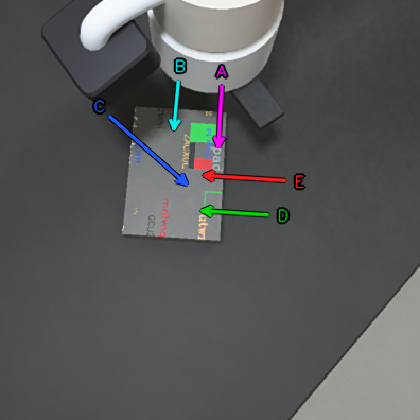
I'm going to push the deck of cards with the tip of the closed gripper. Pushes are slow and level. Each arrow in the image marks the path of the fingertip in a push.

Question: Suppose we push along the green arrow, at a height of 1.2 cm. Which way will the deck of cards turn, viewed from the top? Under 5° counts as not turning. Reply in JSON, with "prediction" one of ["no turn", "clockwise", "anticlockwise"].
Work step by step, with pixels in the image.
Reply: The push goes from (267, 215) to (202, 210).
In the image, it goes mostly left.
The center of mass is at (176, 174).
The push's line passes below the center of mass.
Pushing left, below the center of mass, turns it clockwise.
Answer: {"prediction": "clockwise"}
